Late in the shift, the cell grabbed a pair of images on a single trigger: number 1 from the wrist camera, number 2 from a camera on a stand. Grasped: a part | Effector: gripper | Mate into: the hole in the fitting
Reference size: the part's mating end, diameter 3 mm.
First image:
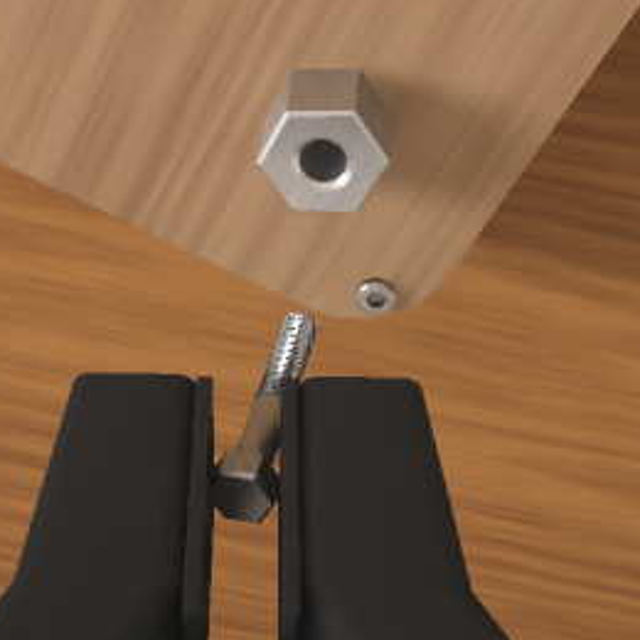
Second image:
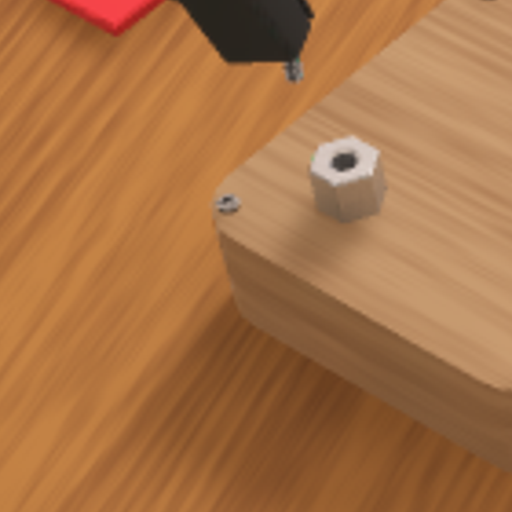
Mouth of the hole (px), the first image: x=322, y=164
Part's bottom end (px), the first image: x=301, y=325
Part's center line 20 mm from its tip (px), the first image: x=241, y=492
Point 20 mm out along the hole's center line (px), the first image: x=303, y=288
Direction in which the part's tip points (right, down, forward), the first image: [0.25, -0.46, 0.85]
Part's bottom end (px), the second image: x=294, y=78
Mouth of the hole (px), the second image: x=343, y=159
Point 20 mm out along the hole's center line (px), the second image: x=323, y=71
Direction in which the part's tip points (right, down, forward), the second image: [-0.01, 0.70, 0.72]
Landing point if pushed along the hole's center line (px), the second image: x=312, y=154
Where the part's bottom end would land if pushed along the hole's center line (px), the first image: x=317, y=215
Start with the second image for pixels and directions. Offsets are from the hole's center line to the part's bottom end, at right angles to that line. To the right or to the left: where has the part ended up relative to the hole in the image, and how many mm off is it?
To the left, 5 mm
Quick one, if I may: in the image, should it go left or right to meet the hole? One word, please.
right
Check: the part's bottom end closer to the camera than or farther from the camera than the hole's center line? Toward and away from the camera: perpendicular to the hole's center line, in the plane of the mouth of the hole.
Farther
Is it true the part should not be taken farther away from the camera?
Yes
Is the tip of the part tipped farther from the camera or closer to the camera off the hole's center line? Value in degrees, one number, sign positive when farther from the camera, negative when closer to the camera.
-7
